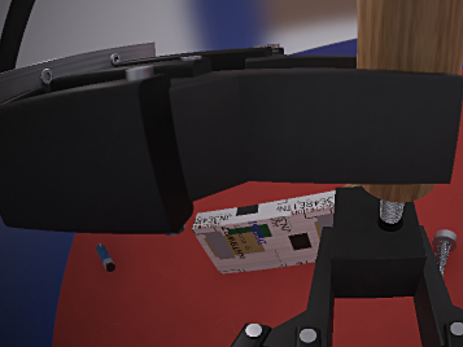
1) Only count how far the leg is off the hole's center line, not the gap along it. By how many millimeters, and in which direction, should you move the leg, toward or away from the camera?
1.6 mm toward the camera
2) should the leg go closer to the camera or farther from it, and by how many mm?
closer to the camera, 1.6 mm
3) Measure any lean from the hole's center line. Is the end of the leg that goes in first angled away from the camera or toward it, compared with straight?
away
